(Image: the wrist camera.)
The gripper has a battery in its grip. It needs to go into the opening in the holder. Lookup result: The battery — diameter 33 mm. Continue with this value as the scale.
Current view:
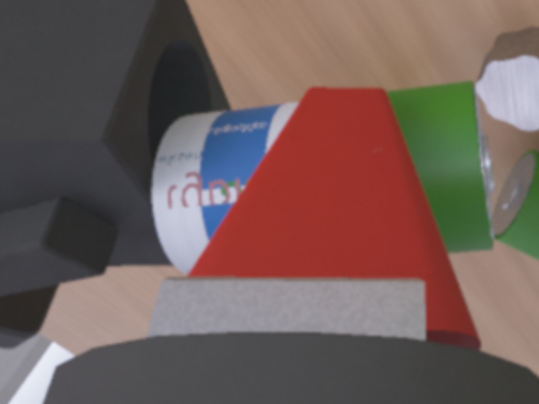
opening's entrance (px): (184, 119)
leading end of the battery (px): (195, 193)
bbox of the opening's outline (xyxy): [147, 40, 211, 200]
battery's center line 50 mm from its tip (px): (429, 169)
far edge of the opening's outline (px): (211, 123)
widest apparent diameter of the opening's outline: 161 px
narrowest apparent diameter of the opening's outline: 64 px
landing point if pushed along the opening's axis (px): (181, 193)
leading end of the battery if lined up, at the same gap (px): (197, 119)
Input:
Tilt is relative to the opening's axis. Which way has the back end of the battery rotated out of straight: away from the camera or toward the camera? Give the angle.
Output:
Toward the camera, 7.0°
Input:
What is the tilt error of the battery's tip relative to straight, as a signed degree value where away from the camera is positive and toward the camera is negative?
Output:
+7.0°
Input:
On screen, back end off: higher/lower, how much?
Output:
Higher, 5.0°
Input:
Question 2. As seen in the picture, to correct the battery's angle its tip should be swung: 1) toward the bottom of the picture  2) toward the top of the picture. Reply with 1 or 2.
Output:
2
